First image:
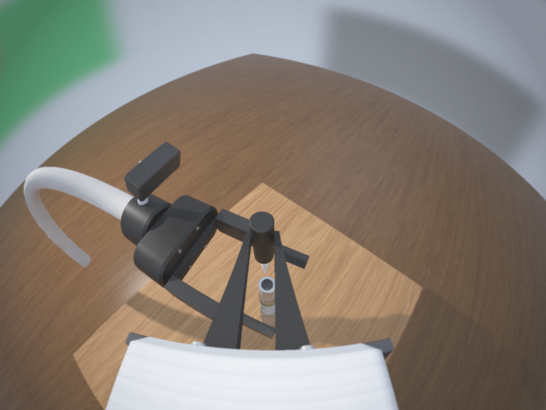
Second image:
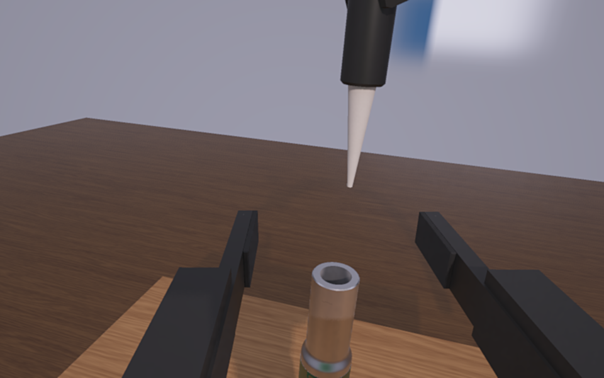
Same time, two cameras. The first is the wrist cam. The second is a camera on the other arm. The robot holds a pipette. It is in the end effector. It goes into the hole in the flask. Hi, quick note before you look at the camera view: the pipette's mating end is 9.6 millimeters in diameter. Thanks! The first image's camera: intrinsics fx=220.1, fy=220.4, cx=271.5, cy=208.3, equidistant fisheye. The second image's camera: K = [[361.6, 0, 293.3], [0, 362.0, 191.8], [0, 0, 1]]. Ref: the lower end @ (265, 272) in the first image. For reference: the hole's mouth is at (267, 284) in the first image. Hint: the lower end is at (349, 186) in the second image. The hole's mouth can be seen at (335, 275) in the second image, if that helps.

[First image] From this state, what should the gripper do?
It's lined up and straight, so push it straight in.
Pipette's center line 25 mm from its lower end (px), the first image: (264, 261)
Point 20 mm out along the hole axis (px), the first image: (266, 278)
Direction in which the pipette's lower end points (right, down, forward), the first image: [0.00, 0.61, 0.80]
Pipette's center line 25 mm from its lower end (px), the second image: (357, 120)
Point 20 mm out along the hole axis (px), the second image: (340, 233)
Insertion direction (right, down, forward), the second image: [-0.06, 0.92, 0.38]
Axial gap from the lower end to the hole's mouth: 40.3 mm
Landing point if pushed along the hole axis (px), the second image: (338, 275)
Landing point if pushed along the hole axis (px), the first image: (266, 285)
